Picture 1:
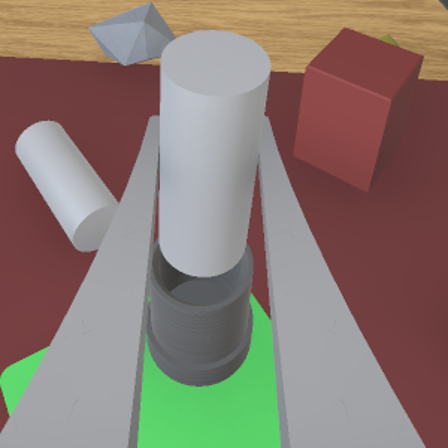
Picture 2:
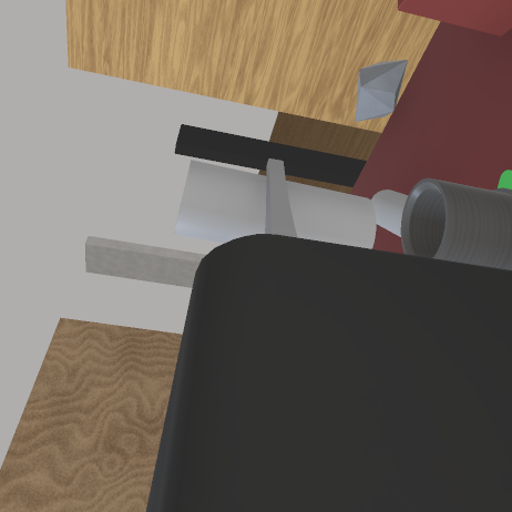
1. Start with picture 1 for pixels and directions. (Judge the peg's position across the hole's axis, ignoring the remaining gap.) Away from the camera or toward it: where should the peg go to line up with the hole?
Away from it
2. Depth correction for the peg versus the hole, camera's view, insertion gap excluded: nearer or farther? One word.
farther
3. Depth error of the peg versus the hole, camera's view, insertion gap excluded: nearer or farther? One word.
nearer
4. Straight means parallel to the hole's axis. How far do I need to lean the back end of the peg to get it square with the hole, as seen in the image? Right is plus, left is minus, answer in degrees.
-2°
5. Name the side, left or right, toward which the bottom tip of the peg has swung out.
left
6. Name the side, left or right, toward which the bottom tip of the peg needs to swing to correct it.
right
